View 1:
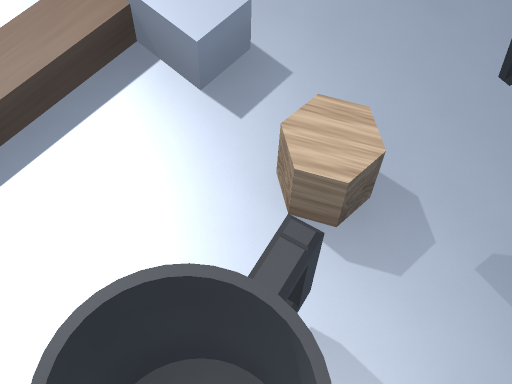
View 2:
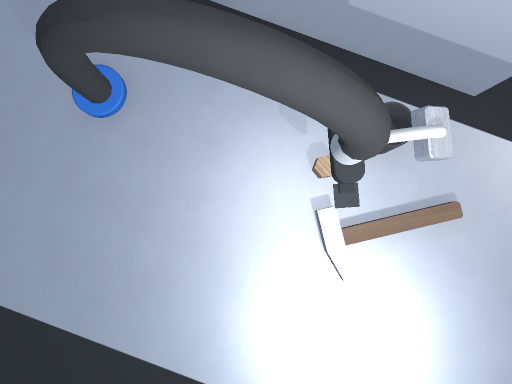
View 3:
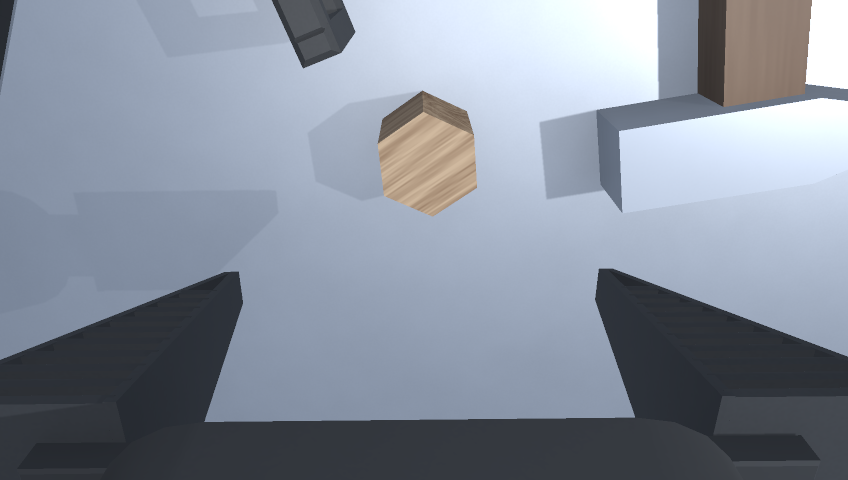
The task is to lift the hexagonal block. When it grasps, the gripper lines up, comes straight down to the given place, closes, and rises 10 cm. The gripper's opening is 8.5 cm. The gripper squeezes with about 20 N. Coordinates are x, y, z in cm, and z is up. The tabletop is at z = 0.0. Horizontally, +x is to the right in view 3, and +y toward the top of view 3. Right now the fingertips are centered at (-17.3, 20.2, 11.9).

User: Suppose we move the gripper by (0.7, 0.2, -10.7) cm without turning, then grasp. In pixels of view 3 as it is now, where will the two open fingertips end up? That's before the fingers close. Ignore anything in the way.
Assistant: (327, 149) and (546, 147)

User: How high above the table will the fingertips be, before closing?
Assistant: 1.2 cm

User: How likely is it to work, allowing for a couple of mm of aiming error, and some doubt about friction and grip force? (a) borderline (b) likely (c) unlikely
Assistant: b
